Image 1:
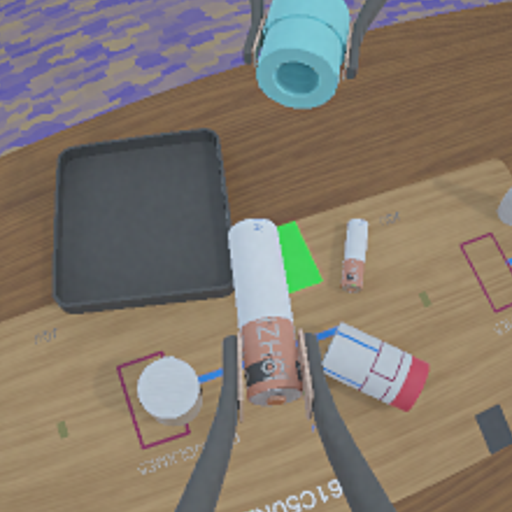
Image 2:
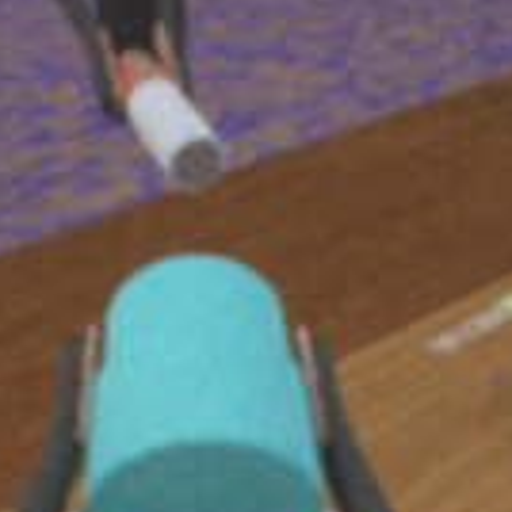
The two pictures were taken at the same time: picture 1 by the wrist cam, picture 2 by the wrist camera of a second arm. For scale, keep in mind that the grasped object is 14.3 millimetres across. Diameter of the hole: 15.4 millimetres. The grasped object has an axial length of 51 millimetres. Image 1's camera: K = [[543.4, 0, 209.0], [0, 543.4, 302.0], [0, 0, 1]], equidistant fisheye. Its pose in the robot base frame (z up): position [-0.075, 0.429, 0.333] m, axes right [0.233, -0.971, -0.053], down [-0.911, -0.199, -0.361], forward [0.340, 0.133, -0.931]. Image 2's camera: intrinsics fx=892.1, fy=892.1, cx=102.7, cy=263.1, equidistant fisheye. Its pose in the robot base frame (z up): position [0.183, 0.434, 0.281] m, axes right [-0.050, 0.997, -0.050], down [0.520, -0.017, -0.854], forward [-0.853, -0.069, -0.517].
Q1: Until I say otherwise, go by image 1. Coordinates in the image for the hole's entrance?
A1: [296, 79]
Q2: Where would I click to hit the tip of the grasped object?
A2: [252, 232]
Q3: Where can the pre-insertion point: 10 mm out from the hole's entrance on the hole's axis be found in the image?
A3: [292, 98]
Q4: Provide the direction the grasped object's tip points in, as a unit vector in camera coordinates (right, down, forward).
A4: [-0.08, -0.88, 0.47]
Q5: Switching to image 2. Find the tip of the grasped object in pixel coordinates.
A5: [197, 164]
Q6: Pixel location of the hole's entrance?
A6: [194, 326]
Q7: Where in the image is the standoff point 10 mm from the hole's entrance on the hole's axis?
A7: [192, 290]
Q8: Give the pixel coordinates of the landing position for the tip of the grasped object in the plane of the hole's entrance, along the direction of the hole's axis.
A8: [212, 345]
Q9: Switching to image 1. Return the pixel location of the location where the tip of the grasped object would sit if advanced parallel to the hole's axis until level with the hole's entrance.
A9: [286, 86]
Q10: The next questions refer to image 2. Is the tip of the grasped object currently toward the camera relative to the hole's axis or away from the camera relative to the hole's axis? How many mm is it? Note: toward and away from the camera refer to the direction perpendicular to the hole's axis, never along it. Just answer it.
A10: away, 4.4 mm
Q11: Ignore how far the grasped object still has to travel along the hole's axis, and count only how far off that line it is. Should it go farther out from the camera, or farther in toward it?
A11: Farther in toward the camera, 4.4 mm.
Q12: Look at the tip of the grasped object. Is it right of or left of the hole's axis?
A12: right
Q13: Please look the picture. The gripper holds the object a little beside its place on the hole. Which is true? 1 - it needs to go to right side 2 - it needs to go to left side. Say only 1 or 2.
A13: 2
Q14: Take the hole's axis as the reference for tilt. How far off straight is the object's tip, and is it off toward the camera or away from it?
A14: 5°, away from the camera
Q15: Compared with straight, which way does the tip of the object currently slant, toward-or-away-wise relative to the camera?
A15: Away from the camera
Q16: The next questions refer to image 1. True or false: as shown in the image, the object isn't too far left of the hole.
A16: False
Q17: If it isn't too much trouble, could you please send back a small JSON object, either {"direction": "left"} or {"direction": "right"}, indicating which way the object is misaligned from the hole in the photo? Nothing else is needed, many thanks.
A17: {"direction": "left"}
